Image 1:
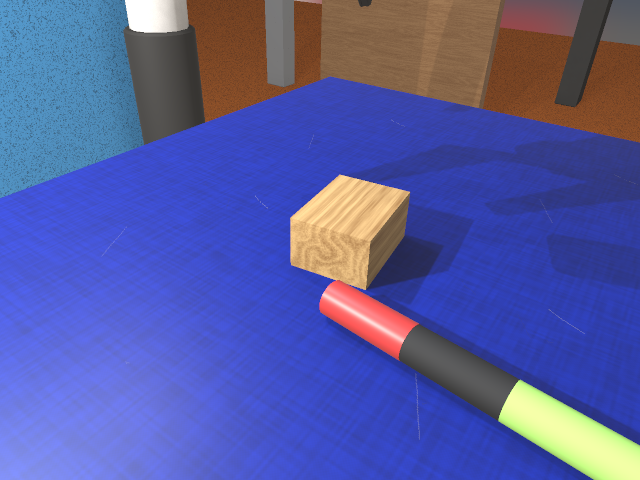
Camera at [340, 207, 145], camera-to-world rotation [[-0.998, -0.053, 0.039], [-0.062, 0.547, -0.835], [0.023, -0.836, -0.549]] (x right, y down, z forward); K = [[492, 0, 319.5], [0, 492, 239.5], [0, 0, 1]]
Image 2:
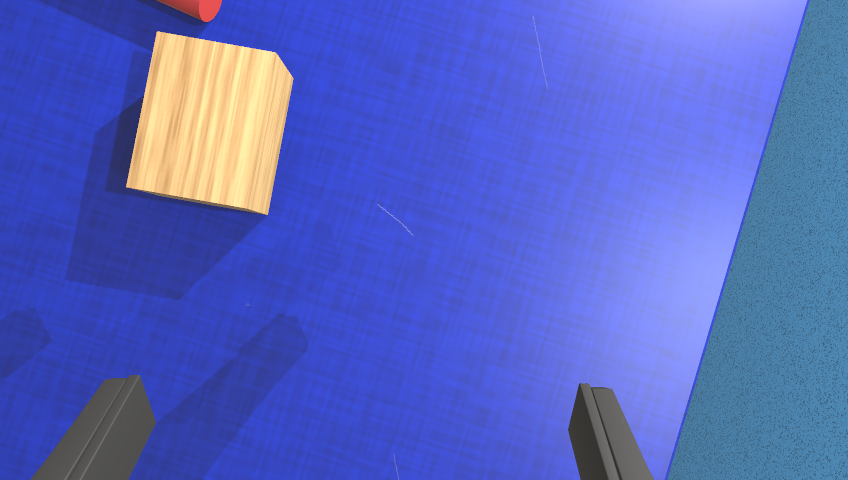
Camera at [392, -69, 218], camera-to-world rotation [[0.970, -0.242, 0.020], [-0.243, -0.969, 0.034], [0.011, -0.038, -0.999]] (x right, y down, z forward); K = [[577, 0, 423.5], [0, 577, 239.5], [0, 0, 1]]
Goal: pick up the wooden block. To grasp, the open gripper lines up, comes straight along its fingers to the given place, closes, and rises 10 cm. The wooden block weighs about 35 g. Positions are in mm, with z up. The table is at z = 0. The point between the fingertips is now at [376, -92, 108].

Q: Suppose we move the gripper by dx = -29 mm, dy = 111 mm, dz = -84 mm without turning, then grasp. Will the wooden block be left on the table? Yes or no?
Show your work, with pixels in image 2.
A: Open fingertips: [106, 42] and [341, 48]
Their height above the table: 24 mm
Way in: clear.
The fingers overlap it by 9 mm from their tips.
Width at the pads: 41 mm
Once gripped, the pads press on it about 5° from head-on.
Weight: about 35 g
Center of mass: [215, 128]
The pads can hold that.
Answer: No

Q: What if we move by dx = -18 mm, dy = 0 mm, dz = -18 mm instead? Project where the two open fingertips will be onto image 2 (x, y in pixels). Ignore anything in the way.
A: [105, 399] and [470, 406]

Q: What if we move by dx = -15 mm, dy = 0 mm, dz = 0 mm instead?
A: [71, 417] and [496, 425]

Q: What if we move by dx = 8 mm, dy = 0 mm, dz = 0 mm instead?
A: [188, 388] and [611, 396]

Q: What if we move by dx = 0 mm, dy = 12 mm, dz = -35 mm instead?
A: [203, 318] and [523, 324]

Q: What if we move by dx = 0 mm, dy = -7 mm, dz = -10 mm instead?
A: [179, 417] and [567, 424]

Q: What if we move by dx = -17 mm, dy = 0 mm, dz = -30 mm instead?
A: [136, 386] and [470, 392]

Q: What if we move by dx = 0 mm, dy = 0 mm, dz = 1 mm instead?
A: [147, 401] and [574, 409]
